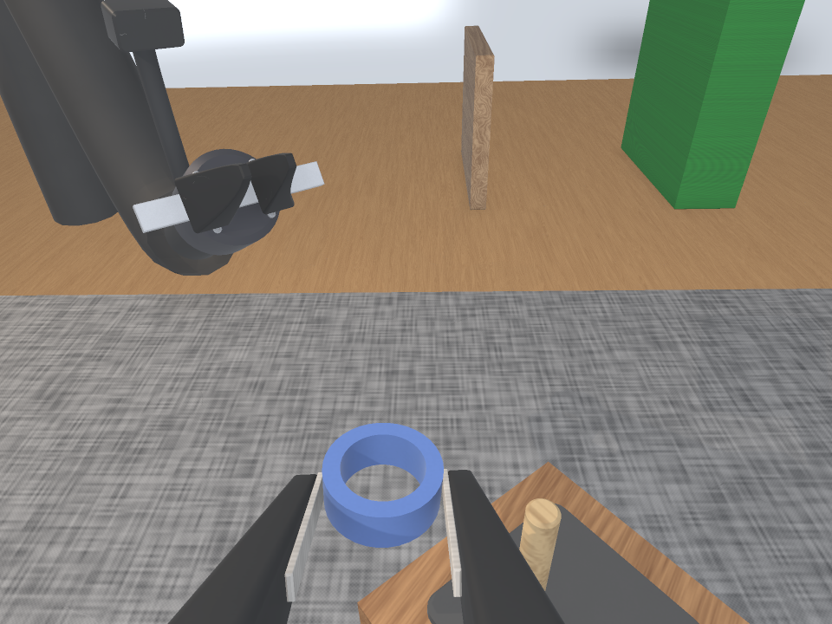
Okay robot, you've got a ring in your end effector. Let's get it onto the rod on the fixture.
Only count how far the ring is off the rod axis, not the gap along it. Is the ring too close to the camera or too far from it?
Too close

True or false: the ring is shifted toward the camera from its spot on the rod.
True

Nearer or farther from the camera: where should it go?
farther

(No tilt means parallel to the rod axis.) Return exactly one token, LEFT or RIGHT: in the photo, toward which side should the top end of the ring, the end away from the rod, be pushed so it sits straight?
LEFT

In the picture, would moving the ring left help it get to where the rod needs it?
No

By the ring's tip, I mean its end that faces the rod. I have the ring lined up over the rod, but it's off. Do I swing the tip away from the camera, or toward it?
Away from the camera.

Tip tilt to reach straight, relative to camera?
3° away from the camera.

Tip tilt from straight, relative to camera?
3° toward the camera.
